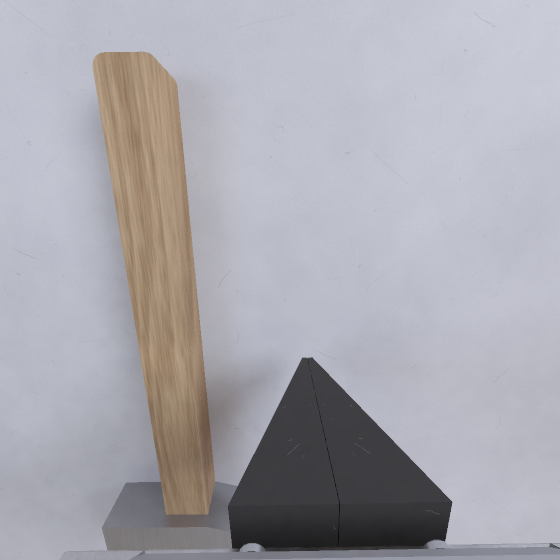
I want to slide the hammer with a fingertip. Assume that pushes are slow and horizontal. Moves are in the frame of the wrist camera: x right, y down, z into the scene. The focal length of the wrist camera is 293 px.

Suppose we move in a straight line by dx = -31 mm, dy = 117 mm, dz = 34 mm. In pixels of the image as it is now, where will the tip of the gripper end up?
(248, 554)

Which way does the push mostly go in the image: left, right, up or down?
down

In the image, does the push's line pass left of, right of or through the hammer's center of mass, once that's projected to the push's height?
Right of it

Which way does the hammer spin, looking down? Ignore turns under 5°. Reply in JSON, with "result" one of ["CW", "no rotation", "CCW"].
{"result": "CW"}
